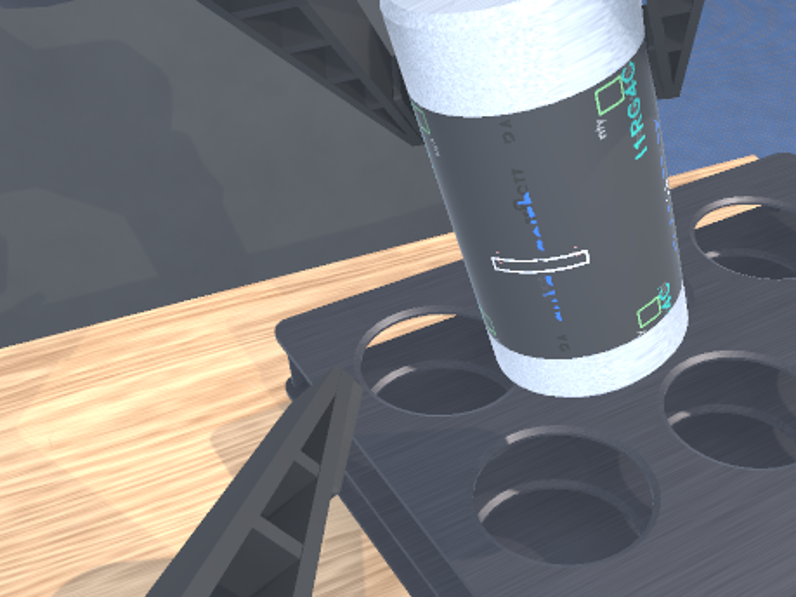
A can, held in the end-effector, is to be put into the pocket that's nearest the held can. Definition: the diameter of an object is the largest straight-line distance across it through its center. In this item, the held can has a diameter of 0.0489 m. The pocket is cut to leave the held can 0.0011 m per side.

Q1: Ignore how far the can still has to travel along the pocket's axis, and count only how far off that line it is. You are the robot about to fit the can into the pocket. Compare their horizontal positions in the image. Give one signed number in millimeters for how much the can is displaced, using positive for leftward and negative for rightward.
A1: -4 mm
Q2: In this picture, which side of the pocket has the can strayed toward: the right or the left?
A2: It has strayed toward the right.
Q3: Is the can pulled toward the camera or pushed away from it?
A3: pushed
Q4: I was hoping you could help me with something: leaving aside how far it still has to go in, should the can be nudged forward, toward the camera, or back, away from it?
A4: forward
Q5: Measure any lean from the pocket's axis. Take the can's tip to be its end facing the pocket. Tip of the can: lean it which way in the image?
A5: Left
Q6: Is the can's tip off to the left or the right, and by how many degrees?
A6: The right, 14.9°
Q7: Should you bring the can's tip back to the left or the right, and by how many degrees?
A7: The left, 14.9°
